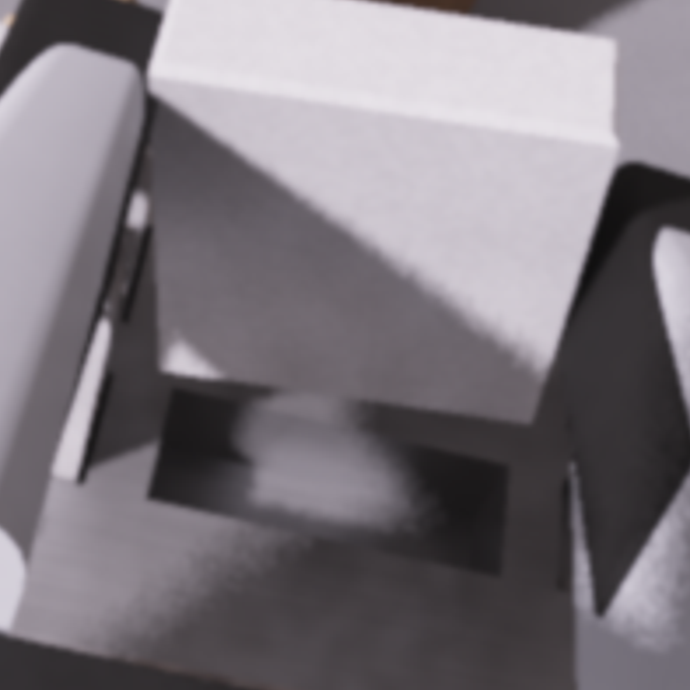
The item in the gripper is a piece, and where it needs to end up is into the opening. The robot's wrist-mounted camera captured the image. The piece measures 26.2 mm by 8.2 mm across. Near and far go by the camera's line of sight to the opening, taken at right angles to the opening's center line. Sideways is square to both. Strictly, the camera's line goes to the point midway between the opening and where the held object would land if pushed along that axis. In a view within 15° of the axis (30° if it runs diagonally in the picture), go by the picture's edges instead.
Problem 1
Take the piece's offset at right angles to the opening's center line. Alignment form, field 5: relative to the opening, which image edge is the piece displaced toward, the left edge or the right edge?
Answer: Left edge
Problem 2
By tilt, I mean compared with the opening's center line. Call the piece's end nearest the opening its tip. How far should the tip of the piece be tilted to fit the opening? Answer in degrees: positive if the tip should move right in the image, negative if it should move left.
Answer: -10°
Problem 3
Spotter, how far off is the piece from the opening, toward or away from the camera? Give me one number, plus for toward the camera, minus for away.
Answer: -2.5 mm
